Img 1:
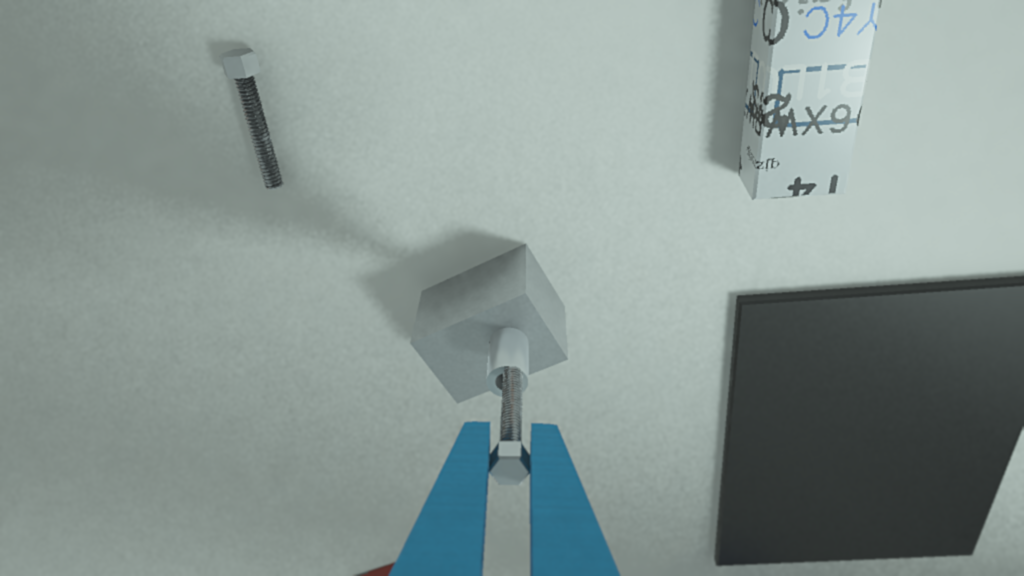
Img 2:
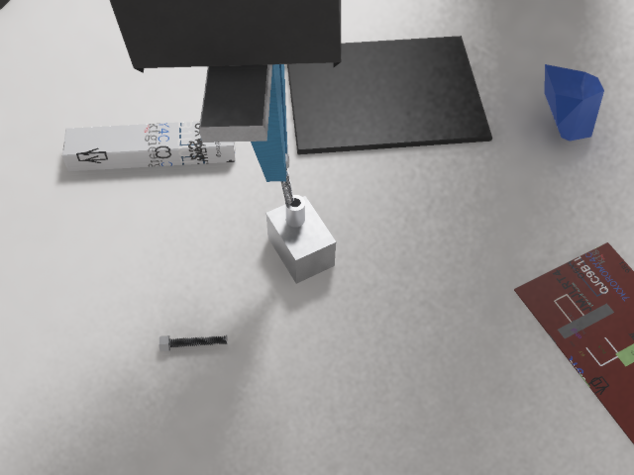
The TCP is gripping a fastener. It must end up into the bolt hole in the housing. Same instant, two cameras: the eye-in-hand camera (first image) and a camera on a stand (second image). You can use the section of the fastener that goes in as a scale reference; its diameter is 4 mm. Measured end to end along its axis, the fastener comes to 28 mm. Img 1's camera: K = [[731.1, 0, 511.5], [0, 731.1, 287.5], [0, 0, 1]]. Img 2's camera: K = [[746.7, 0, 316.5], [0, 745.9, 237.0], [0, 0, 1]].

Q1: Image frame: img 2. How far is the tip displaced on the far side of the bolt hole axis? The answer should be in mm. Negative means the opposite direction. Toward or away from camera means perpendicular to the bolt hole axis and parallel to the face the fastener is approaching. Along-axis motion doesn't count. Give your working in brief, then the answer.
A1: Img 2: tip at (289, 199), bolt hole at (295, 202)
Img 1: tip at (513, 373), bolt hole at (507, 382)
Let g be the gap along the axis, d the offset away from img 2's camera, and s the offset to the right in img 2
s ≈ -2.4 mm
In img 2 it looks 1.2 mm out along the axis: 0.59 g + 0.81 d + 0.01 s = 1.2
In img 1 it looks 1.1 mm across the axis (right is positive): 1.0 d + 0.07 s = 1.1
Solving: g = 0.3 mm, d = 1.3 mm
Answer: +1.3
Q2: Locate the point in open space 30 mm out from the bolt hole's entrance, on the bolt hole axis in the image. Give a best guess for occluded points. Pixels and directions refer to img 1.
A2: (502, 502)
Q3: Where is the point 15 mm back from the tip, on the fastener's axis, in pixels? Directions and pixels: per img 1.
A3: (511, 421)
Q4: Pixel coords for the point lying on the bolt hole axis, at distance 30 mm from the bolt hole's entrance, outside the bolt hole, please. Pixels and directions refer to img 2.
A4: (294, 157)
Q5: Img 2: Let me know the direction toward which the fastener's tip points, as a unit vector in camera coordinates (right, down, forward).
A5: [0.09, 0.55, 0.83]
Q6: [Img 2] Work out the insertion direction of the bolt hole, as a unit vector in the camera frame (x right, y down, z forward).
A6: [-0.01, 0.55, 0.83]
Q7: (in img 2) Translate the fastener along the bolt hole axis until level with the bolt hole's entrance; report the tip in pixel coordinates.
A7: (289, 200)
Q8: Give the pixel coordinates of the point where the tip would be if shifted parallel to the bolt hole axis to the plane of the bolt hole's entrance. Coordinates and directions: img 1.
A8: (513, 372)
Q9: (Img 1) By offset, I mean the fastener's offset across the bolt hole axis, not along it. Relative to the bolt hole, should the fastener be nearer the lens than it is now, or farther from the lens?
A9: Farther
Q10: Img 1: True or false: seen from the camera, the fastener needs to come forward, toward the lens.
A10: False
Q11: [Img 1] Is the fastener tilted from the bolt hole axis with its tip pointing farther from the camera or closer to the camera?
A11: Farther
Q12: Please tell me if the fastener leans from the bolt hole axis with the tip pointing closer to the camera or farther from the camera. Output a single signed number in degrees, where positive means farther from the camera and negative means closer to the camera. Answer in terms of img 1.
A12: +6
